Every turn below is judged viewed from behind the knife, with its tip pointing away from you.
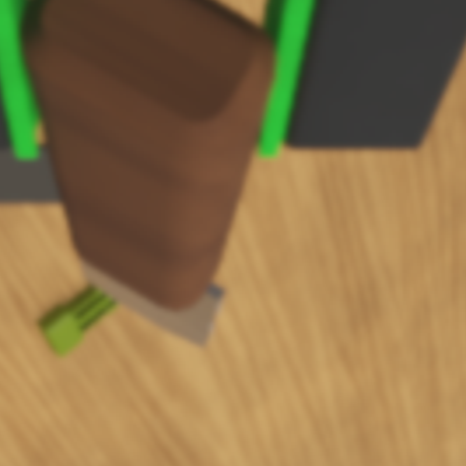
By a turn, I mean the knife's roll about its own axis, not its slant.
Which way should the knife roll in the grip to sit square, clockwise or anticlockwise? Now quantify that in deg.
Anticlockwise, 31 deg
